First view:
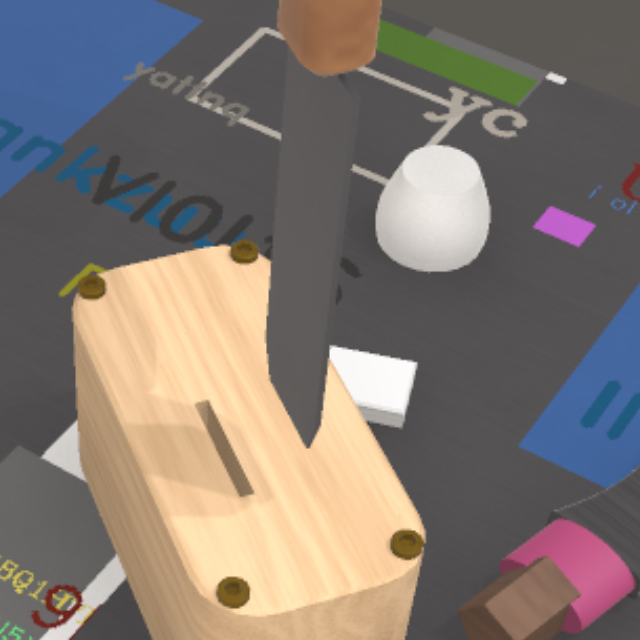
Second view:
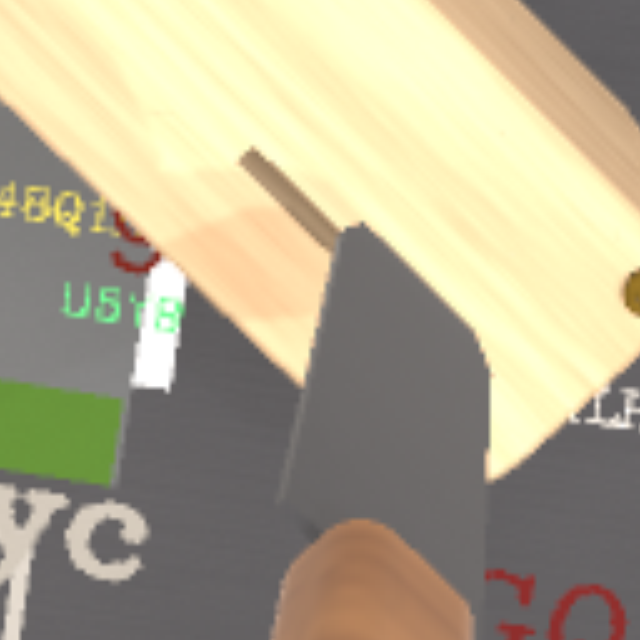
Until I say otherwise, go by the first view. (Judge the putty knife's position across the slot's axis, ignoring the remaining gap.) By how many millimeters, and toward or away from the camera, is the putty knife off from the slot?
4.6 mm toward the camera.
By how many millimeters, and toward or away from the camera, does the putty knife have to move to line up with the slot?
4.6 mm away from the camera.
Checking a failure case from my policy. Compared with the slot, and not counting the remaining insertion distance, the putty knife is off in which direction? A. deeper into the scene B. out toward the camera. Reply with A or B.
B
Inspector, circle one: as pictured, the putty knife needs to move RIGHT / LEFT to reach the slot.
Left
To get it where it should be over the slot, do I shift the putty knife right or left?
left
